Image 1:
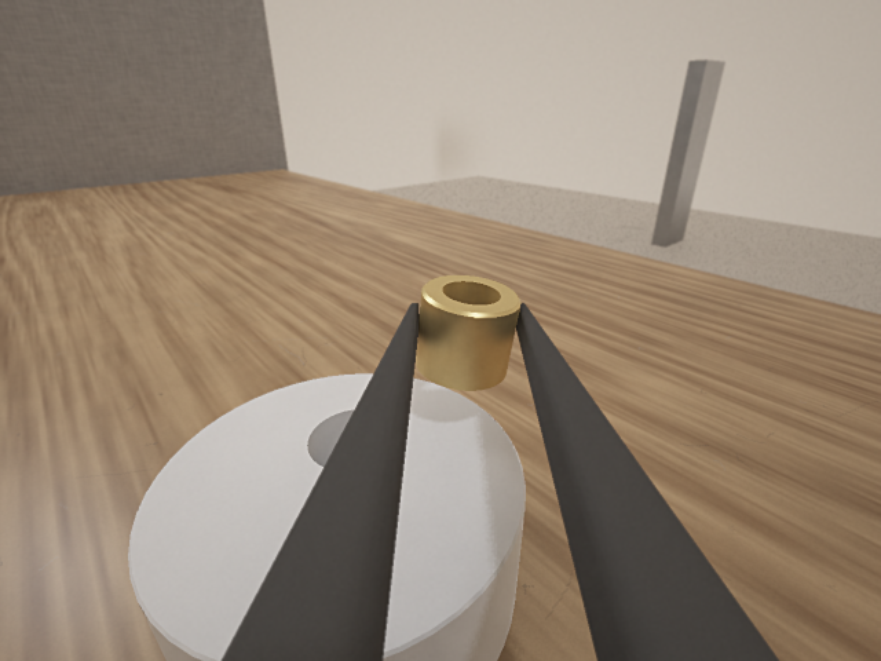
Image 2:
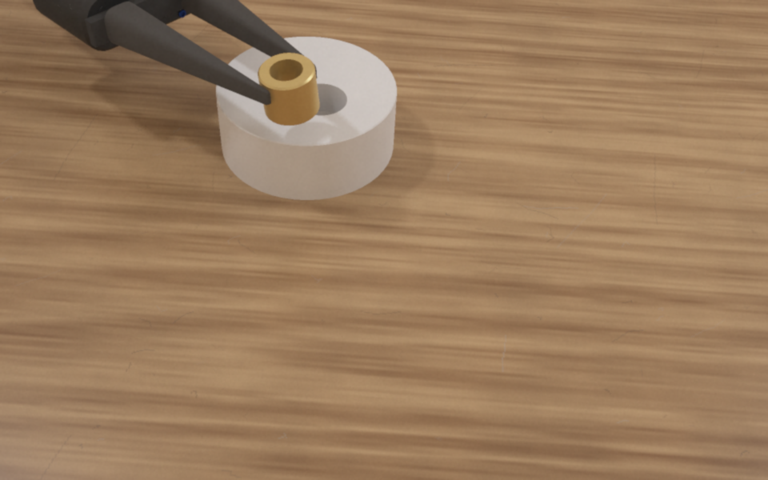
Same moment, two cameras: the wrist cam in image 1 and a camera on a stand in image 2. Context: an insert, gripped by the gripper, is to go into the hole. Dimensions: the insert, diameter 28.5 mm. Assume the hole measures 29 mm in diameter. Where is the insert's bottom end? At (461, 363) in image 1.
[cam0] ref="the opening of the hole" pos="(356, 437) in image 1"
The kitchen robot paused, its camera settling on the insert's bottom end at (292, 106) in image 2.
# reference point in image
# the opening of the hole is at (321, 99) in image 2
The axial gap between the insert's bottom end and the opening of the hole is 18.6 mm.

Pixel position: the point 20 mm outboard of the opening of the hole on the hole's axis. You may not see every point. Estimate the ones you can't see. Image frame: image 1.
(350, 382)

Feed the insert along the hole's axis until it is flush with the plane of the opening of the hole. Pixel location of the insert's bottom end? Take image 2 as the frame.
(293, 134)

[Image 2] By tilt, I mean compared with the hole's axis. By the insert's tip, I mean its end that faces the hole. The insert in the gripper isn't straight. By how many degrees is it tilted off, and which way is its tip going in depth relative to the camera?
3.4°, tip away from the camera

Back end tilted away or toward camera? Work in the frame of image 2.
toward

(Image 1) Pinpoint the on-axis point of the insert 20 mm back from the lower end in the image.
(469, 305)

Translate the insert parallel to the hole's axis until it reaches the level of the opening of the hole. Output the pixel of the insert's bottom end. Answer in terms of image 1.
(460, 412)

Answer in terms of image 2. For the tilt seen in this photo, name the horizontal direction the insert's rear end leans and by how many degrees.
Left, 5.3°

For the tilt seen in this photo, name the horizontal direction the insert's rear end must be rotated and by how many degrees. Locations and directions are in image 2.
Right, 5.3°

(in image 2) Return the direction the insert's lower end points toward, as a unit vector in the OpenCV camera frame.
[0.05, 0.64, 0.77]

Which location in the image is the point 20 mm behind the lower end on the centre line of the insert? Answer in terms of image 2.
(287, 76)

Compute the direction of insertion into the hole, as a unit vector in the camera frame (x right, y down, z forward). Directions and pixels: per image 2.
[-0.04, 0.69, 0.72]

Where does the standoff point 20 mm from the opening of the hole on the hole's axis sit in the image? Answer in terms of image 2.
(320, 69)

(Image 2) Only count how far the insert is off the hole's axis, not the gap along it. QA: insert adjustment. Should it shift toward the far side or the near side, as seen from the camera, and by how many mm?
Far side, 31 mm

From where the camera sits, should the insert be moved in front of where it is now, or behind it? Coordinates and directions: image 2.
behind
